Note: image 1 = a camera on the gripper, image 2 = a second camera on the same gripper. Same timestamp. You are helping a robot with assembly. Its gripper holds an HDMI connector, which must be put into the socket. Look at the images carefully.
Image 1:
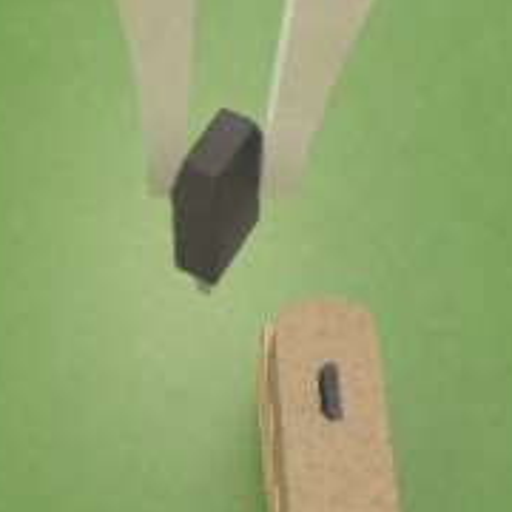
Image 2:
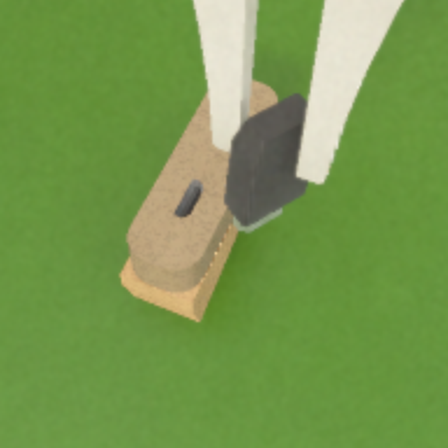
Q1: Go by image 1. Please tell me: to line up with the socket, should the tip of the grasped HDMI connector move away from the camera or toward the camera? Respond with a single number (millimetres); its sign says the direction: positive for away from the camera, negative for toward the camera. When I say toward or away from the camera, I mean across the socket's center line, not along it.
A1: -6.6
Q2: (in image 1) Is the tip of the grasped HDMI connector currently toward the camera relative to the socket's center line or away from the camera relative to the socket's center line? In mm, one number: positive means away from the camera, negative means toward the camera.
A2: 6.6
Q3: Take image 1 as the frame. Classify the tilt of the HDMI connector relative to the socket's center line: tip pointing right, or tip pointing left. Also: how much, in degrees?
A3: Right, 3°
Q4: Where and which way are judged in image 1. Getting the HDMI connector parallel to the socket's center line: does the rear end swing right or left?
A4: Right
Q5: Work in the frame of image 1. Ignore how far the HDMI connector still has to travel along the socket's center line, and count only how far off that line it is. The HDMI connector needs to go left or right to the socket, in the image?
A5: Right
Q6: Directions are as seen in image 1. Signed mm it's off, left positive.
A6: 29.8 mm
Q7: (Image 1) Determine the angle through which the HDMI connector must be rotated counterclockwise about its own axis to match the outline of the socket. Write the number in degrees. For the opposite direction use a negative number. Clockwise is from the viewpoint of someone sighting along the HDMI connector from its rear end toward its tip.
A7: 32
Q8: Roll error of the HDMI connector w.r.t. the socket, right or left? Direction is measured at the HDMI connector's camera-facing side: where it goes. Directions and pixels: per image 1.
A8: Left
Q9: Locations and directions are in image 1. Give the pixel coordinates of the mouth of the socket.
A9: [329, 391]
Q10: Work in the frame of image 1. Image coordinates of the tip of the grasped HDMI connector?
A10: [216, 266]
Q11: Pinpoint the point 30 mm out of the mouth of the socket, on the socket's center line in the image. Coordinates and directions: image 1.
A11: [356, 328]
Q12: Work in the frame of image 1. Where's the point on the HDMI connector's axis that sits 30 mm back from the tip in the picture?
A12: [218, 177]
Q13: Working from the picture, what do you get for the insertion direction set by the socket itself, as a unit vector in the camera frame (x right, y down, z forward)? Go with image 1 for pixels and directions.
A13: [0.00, 0.48, 0.88]
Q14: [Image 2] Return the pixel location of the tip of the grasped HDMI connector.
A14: [260, 216]
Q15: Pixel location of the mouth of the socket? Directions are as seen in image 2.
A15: [190, 199]
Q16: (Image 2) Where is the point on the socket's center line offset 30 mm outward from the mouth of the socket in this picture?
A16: [188, 136]
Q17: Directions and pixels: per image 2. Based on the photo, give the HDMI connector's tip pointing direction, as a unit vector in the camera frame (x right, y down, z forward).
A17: [-0.05, 0.46, 0.89]
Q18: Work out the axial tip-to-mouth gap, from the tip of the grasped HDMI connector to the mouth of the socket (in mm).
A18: 28.9 mm
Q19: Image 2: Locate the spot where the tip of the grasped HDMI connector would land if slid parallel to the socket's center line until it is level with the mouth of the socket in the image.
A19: [254, 271]
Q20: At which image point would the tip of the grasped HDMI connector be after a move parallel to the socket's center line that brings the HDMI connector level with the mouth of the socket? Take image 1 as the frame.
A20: [207, 332]
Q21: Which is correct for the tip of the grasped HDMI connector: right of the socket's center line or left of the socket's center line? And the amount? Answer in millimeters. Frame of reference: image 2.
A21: Right, 19.1 mm
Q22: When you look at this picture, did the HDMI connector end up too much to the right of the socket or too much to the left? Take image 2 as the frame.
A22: right
